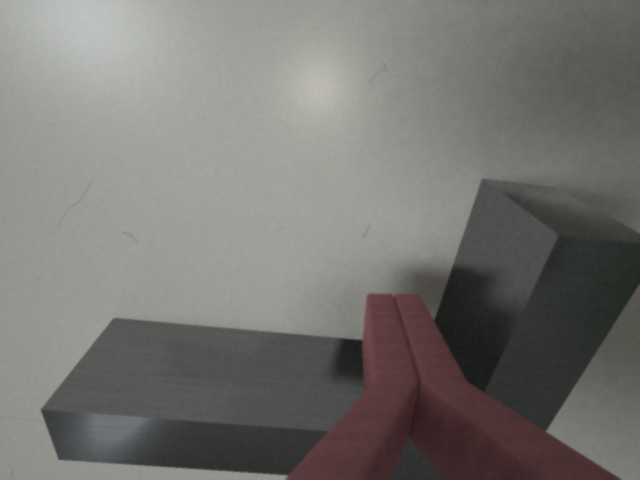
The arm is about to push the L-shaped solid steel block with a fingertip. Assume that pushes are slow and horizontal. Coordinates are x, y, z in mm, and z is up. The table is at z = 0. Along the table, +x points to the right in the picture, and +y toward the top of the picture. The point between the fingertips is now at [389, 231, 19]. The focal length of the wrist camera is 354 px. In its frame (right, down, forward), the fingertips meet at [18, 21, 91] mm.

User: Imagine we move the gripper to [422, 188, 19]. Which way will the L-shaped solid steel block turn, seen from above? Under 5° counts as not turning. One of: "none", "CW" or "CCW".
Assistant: CW

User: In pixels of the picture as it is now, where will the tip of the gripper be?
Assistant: [482, 429]
